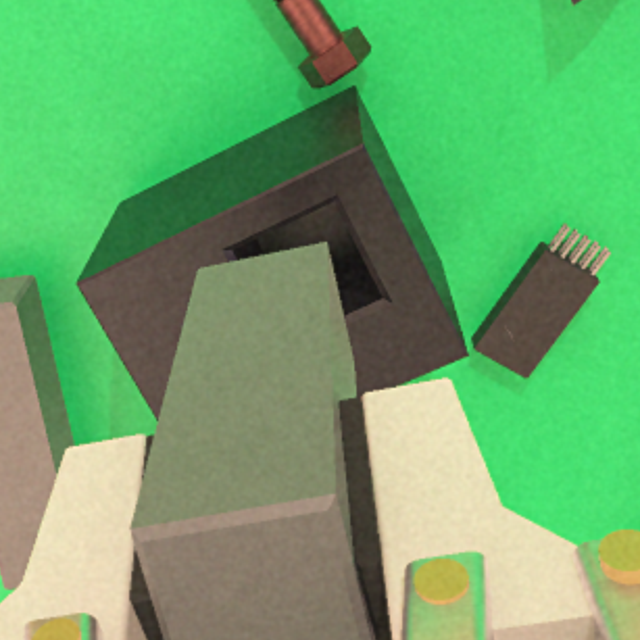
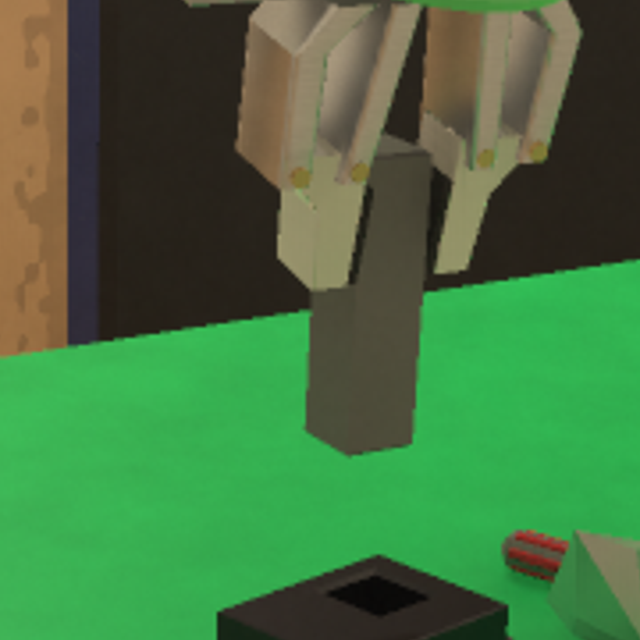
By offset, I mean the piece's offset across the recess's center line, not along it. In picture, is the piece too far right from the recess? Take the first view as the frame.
No
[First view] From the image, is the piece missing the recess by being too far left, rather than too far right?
Yes
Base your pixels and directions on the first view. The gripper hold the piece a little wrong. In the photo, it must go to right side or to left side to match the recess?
Right side
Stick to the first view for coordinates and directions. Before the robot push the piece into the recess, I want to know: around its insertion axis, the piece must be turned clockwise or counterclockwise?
Counterclockwise
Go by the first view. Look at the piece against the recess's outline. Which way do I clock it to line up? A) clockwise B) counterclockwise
B
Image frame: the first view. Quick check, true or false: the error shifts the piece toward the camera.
True
